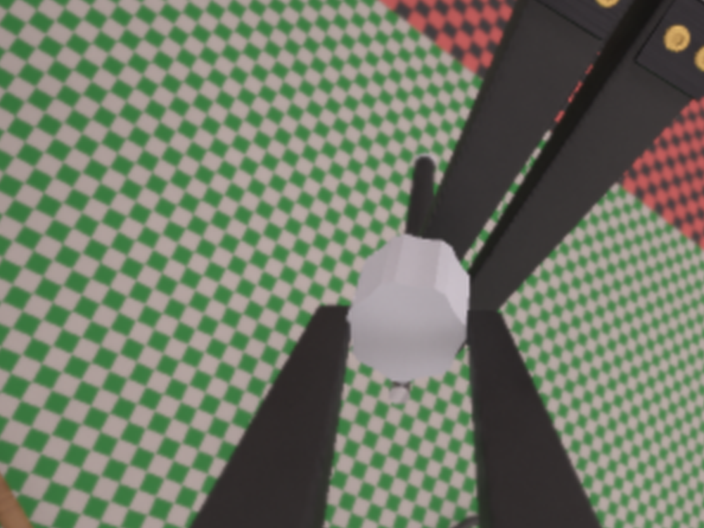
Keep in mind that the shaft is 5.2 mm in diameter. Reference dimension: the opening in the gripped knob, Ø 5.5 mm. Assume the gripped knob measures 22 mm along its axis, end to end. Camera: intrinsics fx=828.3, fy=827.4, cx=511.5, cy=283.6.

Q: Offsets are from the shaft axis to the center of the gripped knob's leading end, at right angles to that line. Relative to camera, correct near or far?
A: Far
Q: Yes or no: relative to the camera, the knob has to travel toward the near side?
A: No
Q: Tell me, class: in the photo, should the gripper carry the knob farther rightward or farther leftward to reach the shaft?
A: It should carry it farther leftward.
